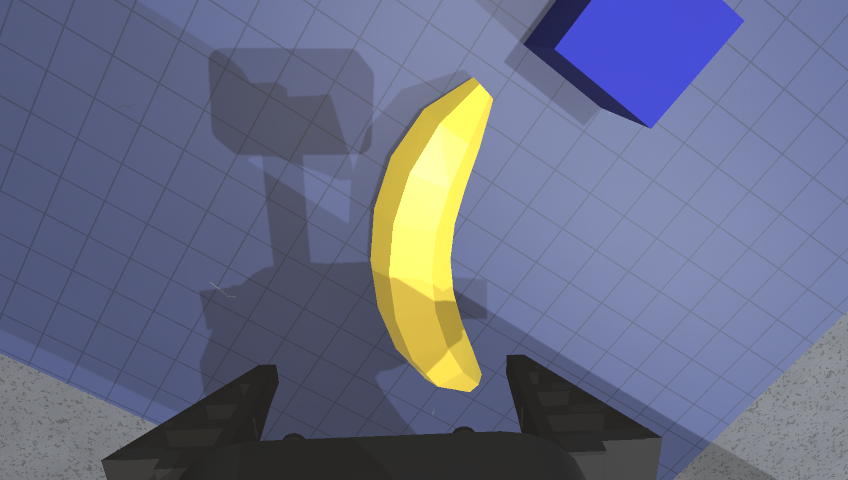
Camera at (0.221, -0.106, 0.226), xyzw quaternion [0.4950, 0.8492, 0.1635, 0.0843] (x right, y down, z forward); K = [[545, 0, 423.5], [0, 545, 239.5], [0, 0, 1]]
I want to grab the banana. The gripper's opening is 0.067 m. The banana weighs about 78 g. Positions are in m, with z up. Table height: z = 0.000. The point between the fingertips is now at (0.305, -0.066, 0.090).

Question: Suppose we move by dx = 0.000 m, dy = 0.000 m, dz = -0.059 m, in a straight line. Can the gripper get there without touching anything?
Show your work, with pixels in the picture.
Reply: Path of the gripper's tip: (392, 369) to (397, 281)
Height above the table: 0.090 m to 0.031 m
Nothing is in the way.
Answer: Yes

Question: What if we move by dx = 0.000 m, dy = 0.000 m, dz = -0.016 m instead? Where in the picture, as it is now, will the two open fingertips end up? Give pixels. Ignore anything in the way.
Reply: (289, 344) and (498, 336)

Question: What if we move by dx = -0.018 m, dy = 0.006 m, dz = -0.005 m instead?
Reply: (327, 325) and (555, 316)

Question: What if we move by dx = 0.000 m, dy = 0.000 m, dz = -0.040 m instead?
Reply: (303, 308) and (488, 300)

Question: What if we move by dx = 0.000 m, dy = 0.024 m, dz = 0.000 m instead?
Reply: (350, 405) and (572, 396)

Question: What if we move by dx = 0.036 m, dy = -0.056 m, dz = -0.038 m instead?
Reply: (116, 321) and (303, 313)

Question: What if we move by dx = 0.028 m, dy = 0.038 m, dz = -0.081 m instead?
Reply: (369, 349) and (514, 343)

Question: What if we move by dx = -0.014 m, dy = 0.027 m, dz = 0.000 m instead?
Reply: (382, 377) and (609, 368)

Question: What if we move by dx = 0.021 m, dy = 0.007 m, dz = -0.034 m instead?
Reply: (292, 368) and (475, 361)
